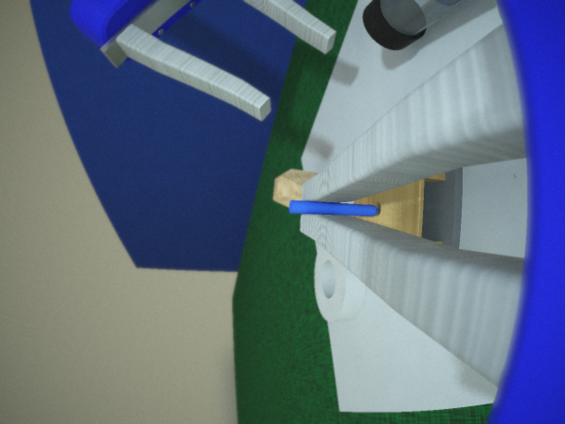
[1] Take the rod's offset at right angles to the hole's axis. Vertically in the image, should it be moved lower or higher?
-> Higher
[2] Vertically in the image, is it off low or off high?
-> Low
